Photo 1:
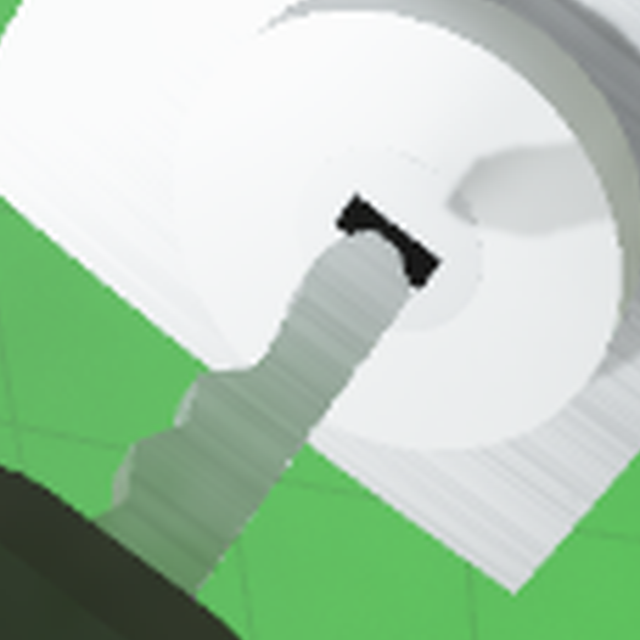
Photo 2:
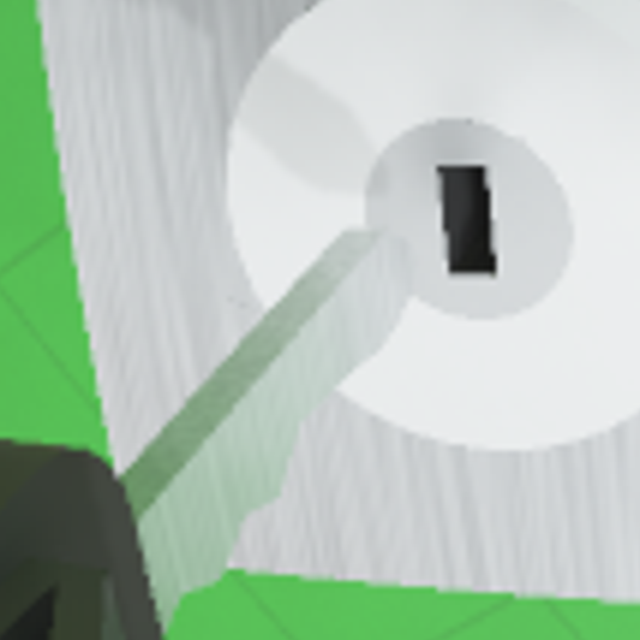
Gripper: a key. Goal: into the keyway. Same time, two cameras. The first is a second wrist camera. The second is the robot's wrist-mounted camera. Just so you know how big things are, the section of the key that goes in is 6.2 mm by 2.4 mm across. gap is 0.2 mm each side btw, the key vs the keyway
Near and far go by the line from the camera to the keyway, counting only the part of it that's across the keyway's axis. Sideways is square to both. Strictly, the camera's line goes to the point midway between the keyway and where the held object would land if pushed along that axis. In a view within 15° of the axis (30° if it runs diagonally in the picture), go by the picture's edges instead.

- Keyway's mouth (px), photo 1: (387, 242)
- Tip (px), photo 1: (374, 254)
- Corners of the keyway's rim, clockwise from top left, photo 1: (355, 191), (443, 260), (420, 292), (332, 223)
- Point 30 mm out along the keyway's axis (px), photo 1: (174, 513)
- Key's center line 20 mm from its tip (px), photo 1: (238, 423)
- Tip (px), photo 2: (393, 260)
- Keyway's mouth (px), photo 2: (467, 221)
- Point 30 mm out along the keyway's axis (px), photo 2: (282, 489)
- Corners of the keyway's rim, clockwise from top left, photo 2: (437, 164), (487, 166), (497, 276), (448, 274)
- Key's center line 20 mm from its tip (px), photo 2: (247, 436)
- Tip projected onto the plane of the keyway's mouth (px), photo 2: (424, 219)
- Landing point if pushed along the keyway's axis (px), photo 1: (408, 213)
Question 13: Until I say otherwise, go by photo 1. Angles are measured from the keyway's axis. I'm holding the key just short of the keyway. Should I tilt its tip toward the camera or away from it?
Toward the camera.
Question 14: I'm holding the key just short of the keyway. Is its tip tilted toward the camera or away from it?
Away from the camera.
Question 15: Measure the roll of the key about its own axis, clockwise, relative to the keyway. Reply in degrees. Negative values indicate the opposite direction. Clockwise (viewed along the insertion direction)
-1
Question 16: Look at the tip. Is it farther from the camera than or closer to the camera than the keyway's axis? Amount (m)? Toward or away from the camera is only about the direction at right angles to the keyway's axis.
0.0026 m closer
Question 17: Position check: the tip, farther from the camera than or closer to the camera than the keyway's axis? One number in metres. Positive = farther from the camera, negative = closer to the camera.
-0.0026
